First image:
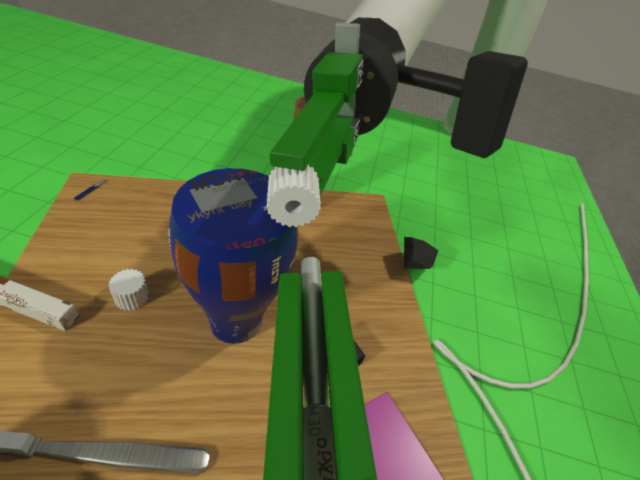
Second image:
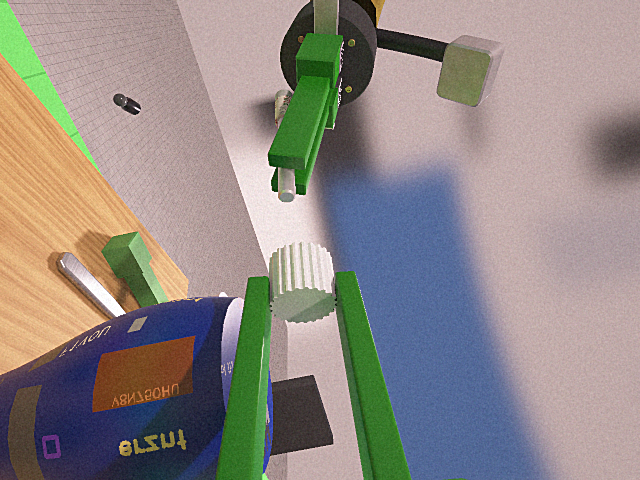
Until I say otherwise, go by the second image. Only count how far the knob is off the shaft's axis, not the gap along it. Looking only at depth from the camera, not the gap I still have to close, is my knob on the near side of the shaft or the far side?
It's on the far side.

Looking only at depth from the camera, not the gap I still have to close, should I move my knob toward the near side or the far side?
Toward the near side.

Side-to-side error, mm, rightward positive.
5.1 mm

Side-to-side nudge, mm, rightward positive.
-5.1 mm

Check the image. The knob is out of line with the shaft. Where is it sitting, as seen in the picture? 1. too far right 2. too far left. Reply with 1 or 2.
1
